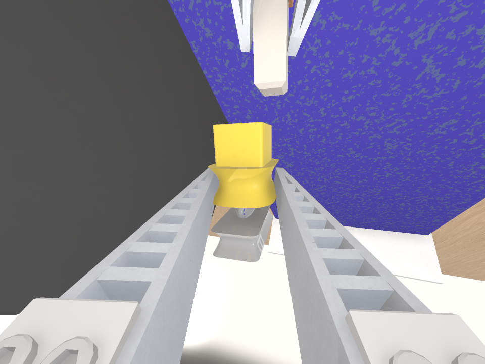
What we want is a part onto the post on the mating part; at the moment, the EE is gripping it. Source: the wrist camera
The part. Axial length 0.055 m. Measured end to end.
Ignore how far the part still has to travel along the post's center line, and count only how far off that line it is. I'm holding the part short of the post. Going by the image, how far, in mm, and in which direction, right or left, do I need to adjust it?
13.3 mm, right

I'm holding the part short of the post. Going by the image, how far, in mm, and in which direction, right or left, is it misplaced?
13.3 mm, left

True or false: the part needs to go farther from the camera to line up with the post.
True

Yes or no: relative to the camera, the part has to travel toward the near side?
No

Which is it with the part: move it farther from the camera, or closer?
Move it farther from the camera, 5.6 mm.
